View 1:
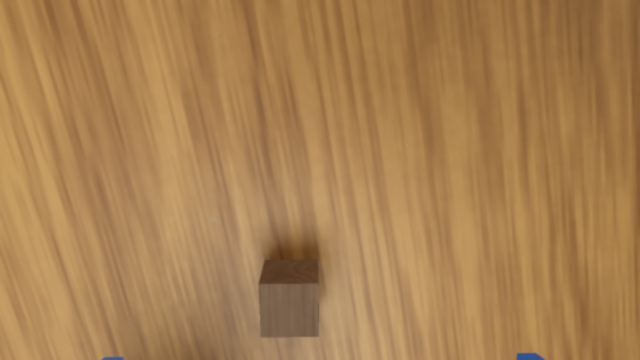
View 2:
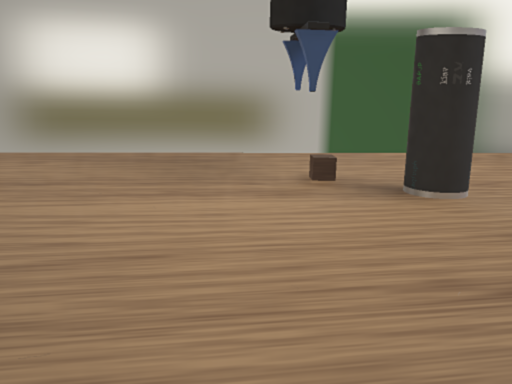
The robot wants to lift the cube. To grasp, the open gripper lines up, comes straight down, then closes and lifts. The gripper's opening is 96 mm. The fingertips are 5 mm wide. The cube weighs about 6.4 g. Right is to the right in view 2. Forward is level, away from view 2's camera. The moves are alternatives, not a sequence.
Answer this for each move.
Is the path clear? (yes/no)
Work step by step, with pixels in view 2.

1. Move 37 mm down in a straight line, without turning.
Path of the gripper's tip: (304, 90) to (302, 130)
Height above the table: 82 mm to 45 mm
Nothing is in the way.
Answer: yes

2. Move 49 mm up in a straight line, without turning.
Path of the gripper's tip: (304, 90) to (306, 36)
Height above the table: 82 mm to 132 mm
Nothing is in the way.
Answer: yes

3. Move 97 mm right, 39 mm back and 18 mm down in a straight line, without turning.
Path of the gripper's tip: (304, 90) to (417, 115)
Height above the table: 82 mm to 64 mm
After 69 mm, the body of the gripper hits the can at (419, 31).
Answer: no

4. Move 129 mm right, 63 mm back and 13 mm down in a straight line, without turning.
Path of the gripper's tip: (304, 90) to (464, 112)
Height above the table: 82 mm to 69 mm
After 67 mm, the body of the gripper hits the can at (419, 32).
Answer: no
